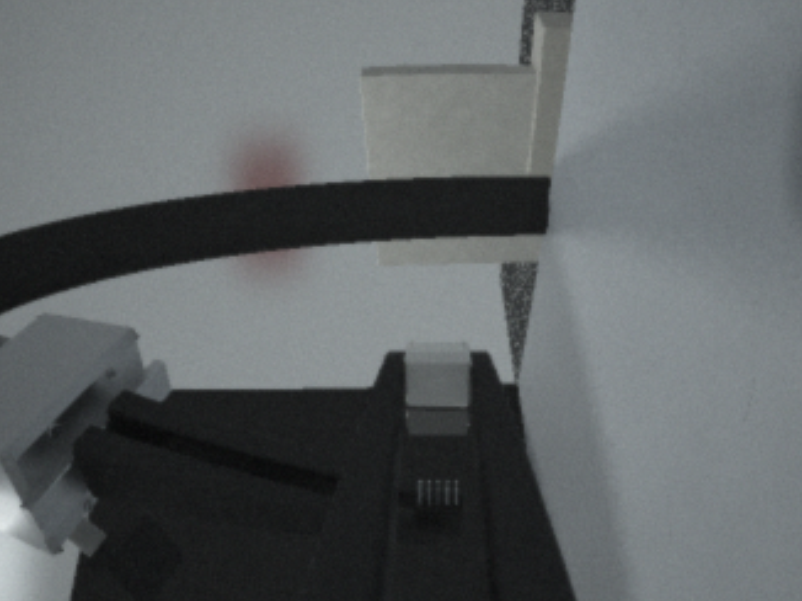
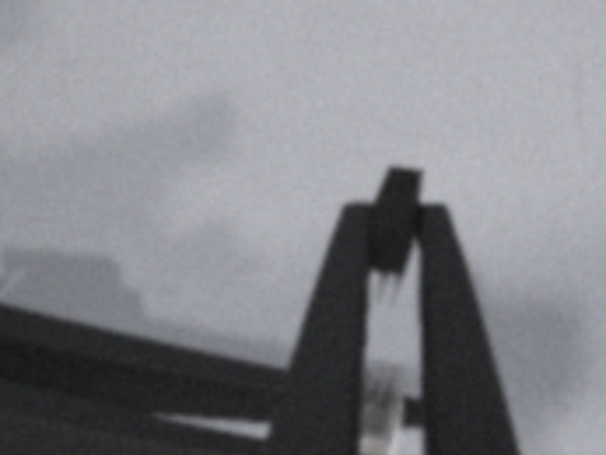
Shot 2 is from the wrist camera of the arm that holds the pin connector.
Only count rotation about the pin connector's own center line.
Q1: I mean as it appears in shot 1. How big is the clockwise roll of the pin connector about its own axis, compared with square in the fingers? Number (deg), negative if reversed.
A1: -10

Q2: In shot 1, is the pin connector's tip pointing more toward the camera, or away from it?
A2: toward

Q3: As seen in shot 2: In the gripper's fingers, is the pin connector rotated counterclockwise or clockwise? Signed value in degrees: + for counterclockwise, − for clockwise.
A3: -10

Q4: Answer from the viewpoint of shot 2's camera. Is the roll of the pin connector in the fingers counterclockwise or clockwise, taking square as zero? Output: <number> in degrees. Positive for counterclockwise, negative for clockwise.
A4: -10
